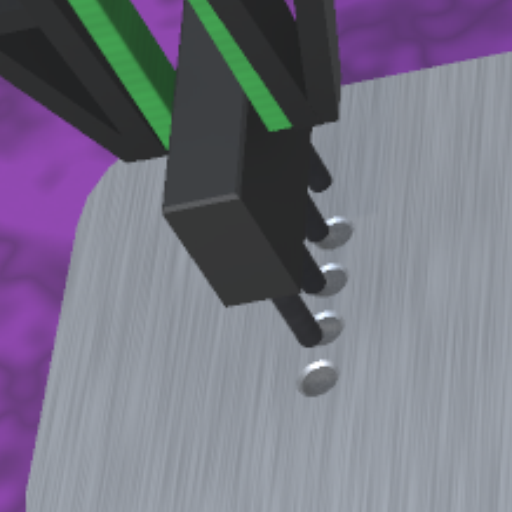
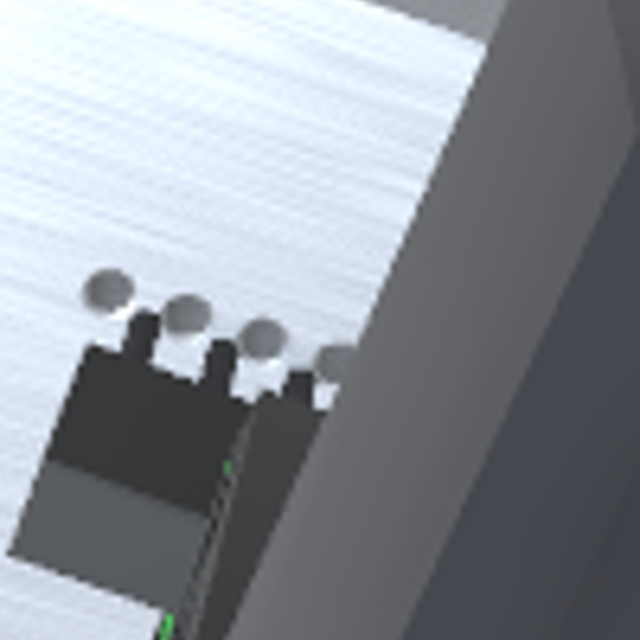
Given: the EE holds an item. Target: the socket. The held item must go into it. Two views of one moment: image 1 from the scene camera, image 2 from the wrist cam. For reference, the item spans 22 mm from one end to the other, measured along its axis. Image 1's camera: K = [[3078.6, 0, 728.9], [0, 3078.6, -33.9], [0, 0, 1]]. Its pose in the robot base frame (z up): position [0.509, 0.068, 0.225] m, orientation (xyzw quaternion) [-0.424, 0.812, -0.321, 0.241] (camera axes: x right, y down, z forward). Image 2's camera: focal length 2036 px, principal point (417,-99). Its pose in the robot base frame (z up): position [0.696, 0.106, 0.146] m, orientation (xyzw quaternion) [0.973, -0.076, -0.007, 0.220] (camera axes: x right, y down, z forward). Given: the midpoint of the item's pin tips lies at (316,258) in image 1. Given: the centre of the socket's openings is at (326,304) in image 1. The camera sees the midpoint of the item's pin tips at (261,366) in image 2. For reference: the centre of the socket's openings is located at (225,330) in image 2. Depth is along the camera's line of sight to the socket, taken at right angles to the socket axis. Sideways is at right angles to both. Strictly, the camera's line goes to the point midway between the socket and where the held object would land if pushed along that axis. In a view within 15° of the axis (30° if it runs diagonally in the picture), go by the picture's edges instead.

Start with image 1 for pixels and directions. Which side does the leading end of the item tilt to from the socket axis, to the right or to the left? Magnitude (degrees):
2.4 deg right

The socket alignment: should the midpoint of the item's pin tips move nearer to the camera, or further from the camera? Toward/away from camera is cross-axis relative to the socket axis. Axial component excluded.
nearer

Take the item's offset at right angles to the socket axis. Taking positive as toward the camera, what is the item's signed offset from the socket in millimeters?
-2 mm

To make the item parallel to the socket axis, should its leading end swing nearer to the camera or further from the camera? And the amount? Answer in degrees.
5.2 deg nearer

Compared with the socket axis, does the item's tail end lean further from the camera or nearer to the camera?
nearer
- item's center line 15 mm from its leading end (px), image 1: (246,147)
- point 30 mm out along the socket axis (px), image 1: (185,47)
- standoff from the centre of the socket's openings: 3 mm
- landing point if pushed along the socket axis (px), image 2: (261,342)
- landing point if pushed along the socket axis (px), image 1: (328,281)
